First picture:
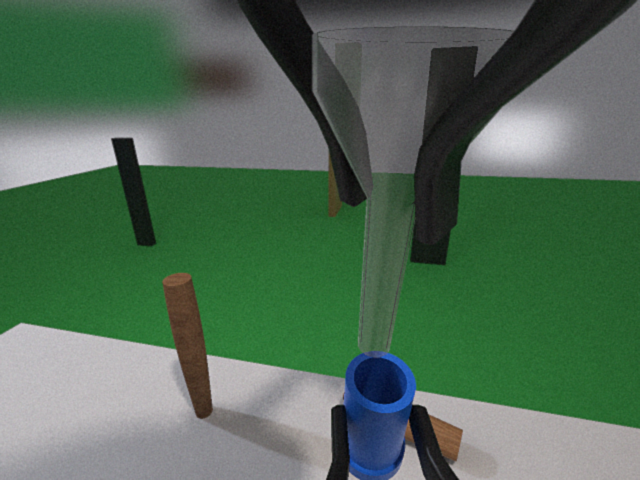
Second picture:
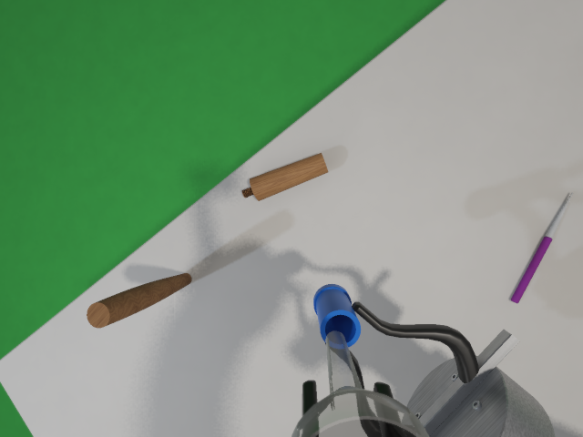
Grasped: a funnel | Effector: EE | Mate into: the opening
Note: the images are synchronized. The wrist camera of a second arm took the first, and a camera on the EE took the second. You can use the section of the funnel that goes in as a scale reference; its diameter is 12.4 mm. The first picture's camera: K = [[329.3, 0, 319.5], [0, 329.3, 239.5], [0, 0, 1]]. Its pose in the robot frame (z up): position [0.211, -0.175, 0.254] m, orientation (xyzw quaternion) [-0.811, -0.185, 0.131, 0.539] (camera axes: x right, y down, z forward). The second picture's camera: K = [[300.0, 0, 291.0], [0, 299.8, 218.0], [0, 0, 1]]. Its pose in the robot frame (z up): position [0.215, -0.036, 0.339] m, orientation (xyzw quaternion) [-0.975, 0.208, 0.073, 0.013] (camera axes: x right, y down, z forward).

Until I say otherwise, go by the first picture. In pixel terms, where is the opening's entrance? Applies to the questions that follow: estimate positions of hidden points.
(380, 379)
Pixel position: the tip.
(373, 345)
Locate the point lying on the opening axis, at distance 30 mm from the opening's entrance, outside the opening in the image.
(390, 311)
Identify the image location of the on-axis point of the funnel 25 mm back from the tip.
(382, 279)
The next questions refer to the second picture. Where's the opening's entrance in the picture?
(340, 329)
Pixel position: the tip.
(335, 340)
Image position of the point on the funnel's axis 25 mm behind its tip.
(340, 366)
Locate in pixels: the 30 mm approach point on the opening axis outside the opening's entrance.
(350, 360)
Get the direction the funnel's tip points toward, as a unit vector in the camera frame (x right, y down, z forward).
[0.05, -0.04, 1.00]
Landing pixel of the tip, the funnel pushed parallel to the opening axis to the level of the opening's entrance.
(332, 329)
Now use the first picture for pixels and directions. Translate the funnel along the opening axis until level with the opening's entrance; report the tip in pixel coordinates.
(370, 369)
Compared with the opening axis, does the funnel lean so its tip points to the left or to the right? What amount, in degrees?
0 degrees
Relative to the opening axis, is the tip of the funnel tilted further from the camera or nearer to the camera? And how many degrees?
4 degrees nearer
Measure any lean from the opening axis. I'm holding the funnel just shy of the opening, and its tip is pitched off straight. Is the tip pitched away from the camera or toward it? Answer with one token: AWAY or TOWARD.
TOWARD
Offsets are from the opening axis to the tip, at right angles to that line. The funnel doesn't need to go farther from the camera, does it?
No, it doesn't.
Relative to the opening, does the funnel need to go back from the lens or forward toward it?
Forward toward the lens, 2.7 mm.
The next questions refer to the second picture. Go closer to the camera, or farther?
Farther.
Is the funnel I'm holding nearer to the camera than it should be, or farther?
It's nearer than it should be.
